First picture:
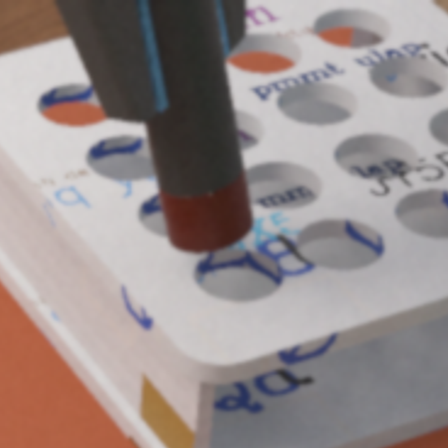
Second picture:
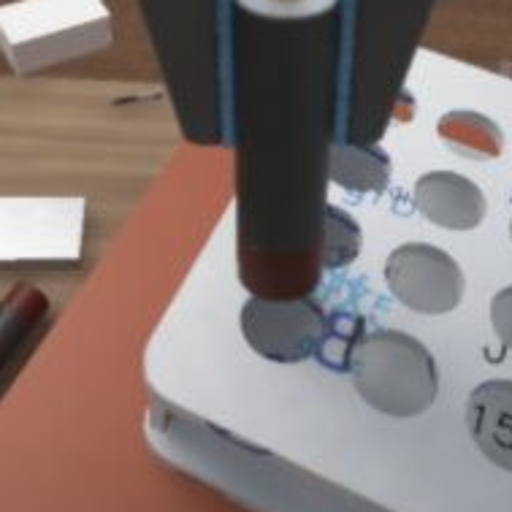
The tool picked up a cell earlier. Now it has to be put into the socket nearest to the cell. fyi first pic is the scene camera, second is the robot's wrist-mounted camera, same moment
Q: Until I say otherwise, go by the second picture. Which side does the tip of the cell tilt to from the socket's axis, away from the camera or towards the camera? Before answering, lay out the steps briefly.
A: Tip at [279, 271]
30 mm back along its center line: [283, 121]
If it were straight, that would be at [306, 155]
The difference has a component of 31.3 px away from the camera
At about 5.25 px/mm, that's 31.3 / 5.25 = 6.0 mm
Its back end leans asin(6.0 / 30) = 12° that way, so its tip points towards the camera
=> towards

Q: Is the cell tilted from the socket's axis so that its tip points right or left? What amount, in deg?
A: right, 8°

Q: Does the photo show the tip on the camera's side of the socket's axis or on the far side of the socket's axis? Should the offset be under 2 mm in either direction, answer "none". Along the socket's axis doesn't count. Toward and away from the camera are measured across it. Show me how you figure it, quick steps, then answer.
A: The second picture: tip at [279, 271], socket at [283, 321]
The first picture: tip at [211, 231], socket at [238, 275]
Let g be the gap along the axis, d the offset away from the second picture's camera, and s the offset to the right in the second picture
s ≈ -2.6 mm
In the second picture it looks 7.5 mm out along the axis: 0.49 g + 0.87 d + 0.02 s = 7.5
In the first picture it looks 6.7 mm out along the axis: 0.82 g + 0.42 d + 0.4 s = 6.7
Solving: g = 7.0 mm, d = 4.7 mm
=> far side
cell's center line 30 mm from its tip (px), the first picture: [179, 64]
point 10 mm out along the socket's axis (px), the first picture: [243, 223]
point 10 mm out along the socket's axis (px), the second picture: [291, 290]
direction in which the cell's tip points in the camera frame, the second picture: [0.00, 0.84, 0.54]
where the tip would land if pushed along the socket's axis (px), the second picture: [274, 293]
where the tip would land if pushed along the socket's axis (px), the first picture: [207, 267]

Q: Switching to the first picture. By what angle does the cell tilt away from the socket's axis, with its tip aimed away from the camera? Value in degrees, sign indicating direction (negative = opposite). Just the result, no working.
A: -3

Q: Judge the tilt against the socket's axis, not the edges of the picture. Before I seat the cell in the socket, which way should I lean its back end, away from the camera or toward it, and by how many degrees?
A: Toward the camera, by 3 degrees.
